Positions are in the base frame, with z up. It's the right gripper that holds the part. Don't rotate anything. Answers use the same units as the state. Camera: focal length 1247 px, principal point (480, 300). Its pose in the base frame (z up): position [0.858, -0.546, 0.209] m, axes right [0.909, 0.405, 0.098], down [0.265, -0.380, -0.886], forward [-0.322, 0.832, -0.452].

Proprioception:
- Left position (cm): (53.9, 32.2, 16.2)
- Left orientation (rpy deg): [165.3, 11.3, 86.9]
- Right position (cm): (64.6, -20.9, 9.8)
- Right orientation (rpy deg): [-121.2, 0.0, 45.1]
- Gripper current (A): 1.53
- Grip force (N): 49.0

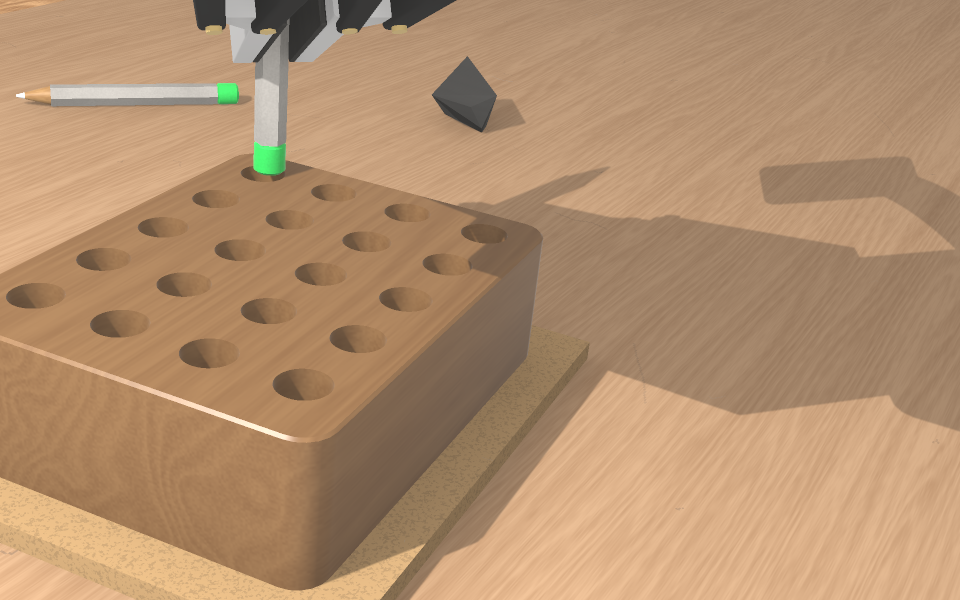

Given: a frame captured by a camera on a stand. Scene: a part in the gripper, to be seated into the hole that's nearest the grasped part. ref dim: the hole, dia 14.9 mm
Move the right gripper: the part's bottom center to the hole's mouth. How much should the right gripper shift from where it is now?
(-0.2, -0.1, -0.1)
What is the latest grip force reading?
49.0 N
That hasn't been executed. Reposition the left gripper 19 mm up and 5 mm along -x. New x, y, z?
(53.4, 32.2, 18.1)
